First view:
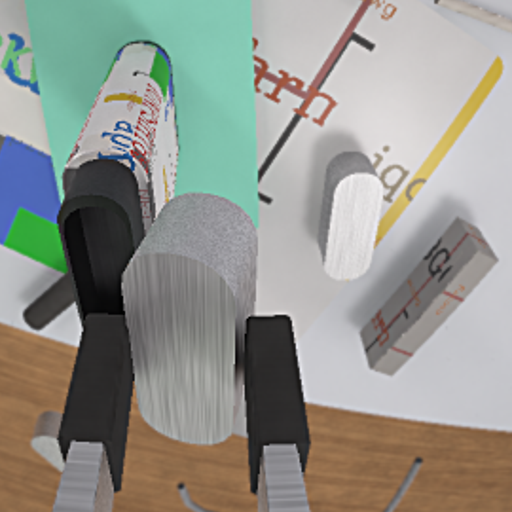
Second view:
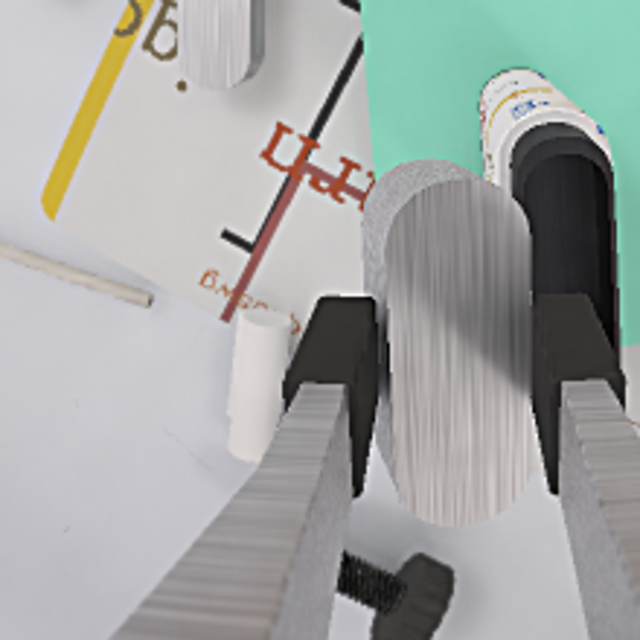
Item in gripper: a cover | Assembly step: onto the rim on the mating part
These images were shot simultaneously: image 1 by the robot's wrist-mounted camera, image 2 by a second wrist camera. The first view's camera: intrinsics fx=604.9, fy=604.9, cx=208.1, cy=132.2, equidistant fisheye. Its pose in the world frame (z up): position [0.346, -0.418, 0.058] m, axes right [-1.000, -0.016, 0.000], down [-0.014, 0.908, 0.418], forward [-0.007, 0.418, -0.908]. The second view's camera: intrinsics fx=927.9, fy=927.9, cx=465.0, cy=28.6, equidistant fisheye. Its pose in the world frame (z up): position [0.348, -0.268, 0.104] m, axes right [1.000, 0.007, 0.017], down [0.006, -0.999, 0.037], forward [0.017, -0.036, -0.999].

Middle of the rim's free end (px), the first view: x=105, y=285
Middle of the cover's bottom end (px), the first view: x=208, y=298
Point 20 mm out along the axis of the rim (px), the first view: x=93, y=340
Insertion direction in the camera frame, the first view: [0.00, -0.42, 0.91]
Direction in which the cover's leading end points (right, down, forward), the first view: [0.26, -0.43, 0.87]
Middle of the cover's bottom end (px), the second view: x=429, y=322
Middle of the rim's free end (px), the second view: x=570, y=278
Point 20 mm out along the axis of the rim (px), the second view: x=586, y=314
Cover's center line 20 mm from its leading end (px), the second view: x=459, y=361
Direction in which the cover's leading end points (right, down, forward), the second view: [-0.27, -0.01, 0.96]
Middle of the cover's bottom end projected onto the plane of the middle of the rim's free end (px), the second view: x=430, y=304
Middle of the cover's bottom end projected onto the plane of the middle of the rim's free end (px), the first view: x=208, y=273
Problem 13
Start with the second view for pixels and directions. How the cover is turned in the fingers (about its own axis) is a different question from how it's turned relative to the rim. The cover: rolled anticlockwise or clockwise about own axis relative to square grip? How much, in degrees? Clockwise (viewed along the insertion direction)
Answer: Anticlockwise, 1 deg
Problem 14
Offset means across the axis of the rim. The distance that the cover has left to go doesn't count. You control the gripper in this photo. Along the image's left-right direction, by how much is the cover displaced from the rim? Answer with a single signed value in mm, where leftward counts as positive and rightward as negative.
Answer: +26.4 mm
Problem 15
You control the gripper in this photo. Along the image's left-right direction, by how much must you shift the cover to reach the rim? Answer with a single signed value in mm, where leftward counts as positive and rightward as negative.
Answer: -26.4 mm
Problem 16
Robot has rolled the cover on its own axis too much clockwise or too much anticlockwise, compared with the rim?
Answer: clockwise
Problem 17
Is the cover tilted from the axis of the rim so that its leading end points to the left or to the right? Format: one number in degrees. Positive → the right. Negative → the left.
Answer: -15
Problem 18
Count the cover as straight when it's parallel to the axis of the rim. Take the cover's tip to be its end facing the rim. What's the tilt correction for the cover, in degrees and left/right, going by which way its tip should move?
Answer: 15° right
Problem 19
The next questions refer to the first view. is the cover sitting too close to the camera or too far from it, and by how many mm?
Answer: too close to the camera, 8.0 mm
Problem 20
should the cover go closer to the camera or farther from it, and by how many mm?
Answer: farther from the camera, 8.0 mm
